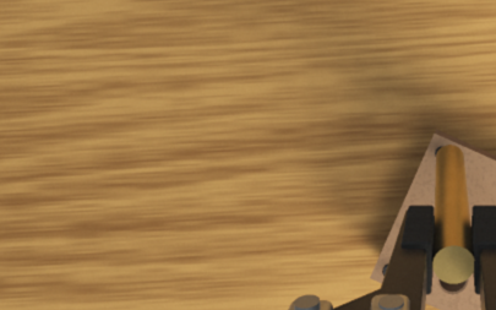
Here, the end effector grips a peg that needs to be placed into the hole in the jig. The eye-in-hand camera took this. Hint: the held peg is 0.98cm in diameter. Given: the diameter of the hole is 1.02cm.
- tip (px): x=450, y=158
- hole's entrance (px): x=452, y=278
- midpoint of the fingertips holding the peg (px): x=453, y=227
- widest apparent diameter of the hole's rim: 28 px
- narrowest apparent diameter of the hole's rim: 28 px
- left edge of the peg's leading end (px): x=435, y=158
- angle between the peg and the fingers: 3.4°
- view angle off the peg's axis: 20.5°
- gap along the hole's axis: 11.1 mm
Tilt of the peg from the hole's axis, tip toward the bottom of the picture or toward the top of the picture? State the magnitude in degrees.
14.6° up
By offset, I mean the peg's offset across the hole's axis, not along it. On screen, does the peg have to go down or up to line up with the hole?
Down
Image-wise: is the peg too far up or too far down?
Too far up
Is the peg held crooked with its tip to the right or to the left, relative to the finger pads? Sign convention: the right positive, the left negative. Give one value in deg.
-1.0
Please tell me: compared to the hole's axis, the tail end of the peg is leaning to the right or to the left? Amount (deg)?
0.8° right
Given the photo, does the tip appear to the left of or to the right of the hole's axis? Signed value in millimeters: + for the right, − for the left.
-1.0
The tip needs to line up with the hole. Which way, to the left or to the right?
right
